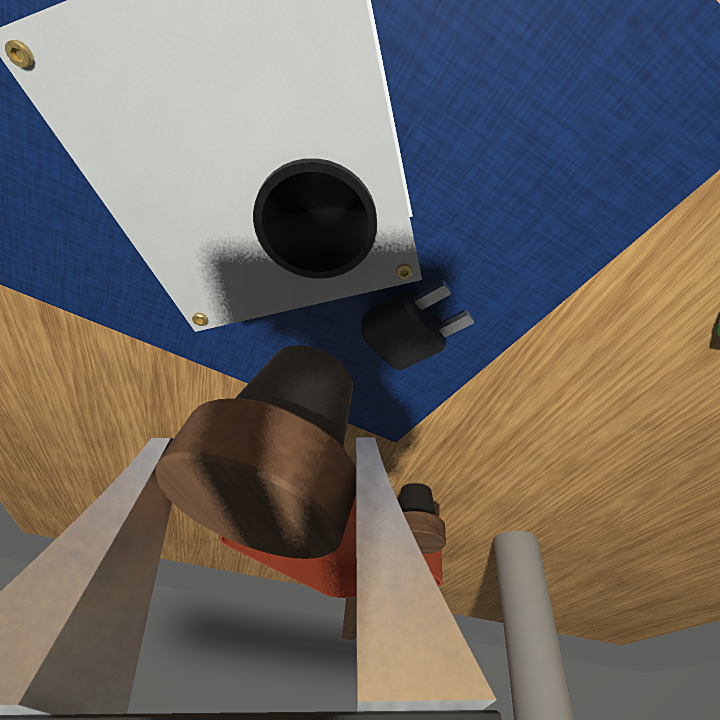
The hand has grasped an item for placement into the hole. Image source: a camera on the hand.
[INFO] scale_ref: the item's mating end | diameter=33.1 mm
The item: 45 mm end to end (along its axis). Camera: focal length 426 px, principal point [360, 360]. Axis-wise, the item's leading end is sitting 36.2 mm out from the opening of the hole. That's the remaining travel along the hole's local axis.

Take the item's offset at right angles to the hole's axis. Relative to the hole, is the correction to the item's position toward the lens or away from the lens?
Toward the lens
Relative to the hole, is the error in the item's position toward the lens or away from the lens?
Away from the lens
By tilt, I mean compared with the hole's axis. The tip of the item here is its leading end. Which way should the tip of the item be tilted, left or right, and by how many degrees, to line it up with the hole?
Left, 16 degrees
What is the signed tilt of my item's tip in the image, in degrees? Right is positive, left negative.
16°
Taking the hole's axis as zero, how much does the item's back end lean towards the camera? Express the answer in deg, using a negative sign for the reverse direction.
-4
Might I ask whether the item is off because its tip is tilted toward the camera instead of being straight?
Yes
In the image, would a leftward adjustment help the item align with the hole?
Yes
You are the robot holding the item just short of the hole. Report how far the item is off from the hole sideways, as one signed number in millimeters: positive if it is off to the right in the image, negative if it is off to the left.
+4 mm
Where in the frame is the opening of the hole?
[315, 226]
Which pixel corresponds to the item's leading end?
[312, 377]
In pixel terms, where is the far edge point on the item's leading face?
[309, 402]
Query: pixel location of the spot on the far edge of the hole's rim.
[310, 271]
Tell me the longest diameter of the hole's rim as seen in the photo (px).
108 px
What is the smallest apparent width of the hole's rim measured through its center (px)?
98 px
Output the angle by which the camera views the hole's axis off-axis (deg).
27°
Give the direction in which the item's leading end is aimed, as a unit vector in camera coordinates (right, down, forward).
[0.27, -0.68, 0.68]
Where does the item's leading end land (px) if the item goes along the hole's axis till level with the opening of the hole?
[319, 305]
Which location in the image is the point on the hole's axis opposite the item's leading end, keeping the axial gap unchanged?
[306, 293]
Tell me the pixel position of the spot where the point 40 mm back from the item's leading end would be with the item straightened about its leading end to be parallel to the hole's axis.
[299, 499]
